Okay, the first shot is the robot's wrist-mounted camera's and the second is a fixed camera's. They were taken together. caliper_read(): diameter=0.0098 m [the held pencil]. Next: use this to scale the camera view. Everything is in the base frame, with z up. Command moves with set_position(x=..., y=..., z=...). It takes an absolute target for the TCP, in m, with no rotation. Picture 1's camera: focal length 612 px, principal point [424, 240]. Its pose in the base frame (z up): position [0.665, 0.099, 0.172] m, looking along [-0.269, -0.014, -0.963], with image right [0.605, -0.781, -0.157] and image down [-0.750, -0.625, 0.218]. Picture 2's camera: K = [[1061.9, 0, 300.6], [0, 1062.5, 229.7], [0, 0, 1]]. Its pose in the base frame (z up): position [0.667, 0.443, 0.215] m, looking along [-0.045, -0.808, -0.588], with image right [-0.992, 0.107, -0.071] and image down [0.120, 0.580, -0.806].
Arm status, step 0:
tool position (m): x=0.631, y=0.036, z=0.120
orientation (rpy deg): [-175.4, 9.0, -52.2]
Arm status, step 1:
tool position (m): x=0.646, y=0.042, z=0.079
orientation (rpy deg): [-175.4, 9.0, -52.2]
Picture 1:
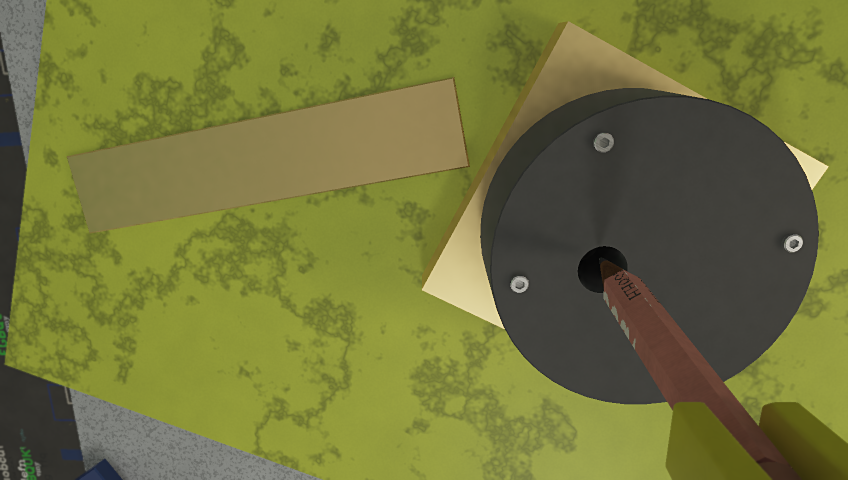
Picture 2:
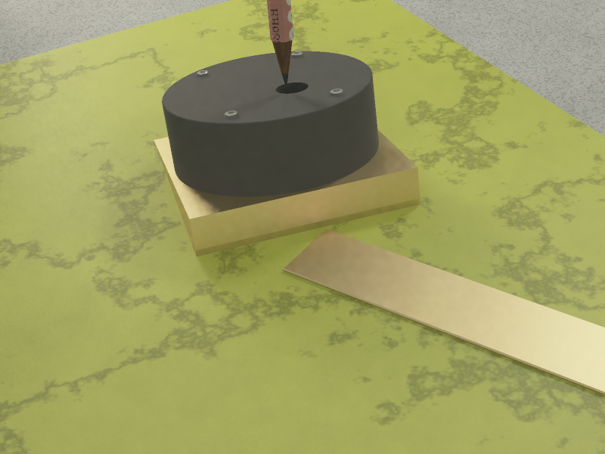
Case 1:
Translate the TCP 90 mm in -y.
set_position(x=0.646, y=-0.048, z=0.079)
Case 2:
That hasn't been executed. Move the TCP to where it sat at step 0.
set_position(x=0.631, y=0.036, z=0.120)
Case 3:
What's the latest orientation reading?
[-175.4, 9.0, -52.2]
